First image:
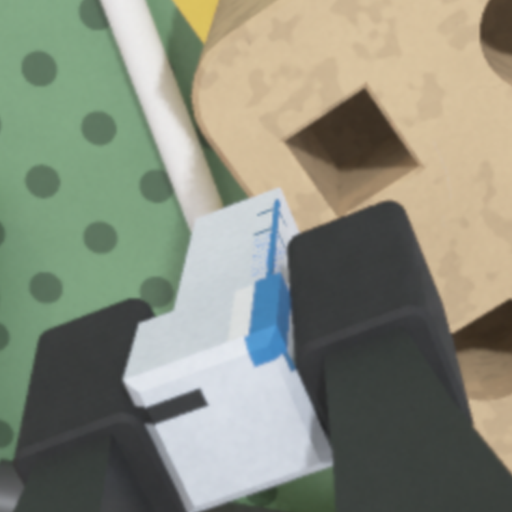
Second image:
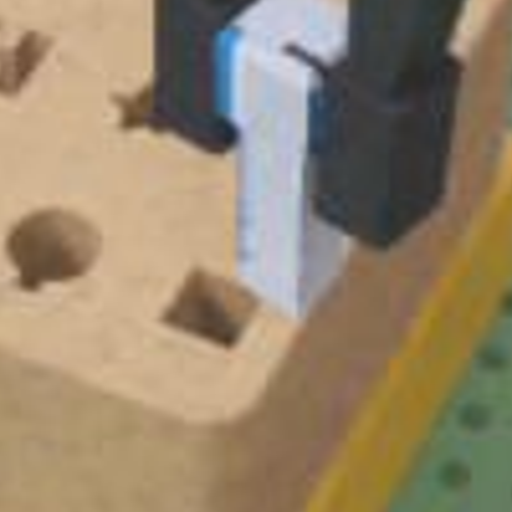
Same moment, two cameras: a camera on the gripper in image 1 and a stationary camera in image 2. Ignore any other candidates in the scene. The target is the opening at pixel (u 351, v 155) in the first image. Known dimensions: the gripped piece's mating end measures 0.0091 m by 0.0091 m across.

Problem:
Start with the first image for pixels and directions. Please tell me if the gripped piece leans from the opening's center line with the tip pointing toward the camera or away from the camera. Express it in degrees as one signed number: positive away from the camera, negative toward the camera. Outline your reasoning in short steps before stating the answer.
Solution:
Tip at (255, 242)
30 mm back along its center line: (238, 365)
If it were straight, that would be at (238, 365)
The difference has a component of 0.0 px away from the camera
At about 10.9 px/mm, that's 0.0 / 10.9 = 0.0 mm
Its back end leans asin(0.0 / 30) = 0° that way
Answer: 0

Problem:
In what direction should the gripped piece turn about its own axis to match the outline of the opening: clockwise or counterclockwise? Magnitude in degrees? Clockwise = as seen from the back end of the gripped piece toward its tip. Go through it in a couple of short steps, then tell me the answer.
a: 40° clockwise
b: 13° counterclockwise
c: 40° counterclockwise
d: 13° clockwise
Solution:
Across its tip, its midline runs from (213, 258) to (297, 227)
Matched to the opening, that would run from (218, 266) to (292, 218)
So it's rolled about 13° clockwise
Answer: b

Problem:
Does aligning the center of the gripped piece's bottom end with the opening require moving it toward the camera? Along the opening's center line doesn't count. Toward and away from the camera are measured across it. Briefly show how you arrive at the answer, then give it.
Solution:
The first image: tip at (255, 242), opening at (351, 155)
The second image: tip at (290, 279), opening at (214, 305)
Let g be the gap along the axis, d the offset away from the first image's camera, and s the offset to the right in the first image
s ≈ -9.4 mm
In the first image it looks 8.3 mm out along the axis: 0.29 g + 0.95 d + 0.09 s = 8.3
In the second image it looks 3.2 mm out along the axis: 0.65 g + 0.33 d + 0.69 s = 3.2
Solving: g = 11.9 mm, d = 6.0 mm
Answer: yes
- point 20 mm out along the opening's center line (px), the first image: (353, 217)
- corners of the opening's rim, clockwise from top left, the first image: (283, 142), (365, 88), (419, 167), (338, 220)
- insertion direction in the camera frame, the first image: [0.03, -0.42, 0.91]
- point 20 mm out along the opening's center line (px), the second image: (212, 198)
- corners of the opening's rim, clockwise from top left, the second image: (196, 264), (267, 291), (232, 348), (160, 320)
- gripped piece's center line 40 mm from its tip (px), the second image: (297, 37)
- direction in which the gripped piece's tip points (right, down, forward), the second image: [-0.02, 0.50, 0.87]
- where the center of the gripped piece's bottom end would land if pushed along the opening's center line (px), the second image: (289, 340)
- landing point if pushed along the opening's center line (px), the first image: (260, 205)

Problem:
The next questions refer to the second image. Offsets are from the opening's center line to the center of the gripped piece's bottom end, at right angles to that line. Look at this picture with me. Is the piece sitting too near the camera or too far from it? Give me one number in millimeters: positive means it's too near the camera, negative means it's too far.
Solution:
+5.6 mm
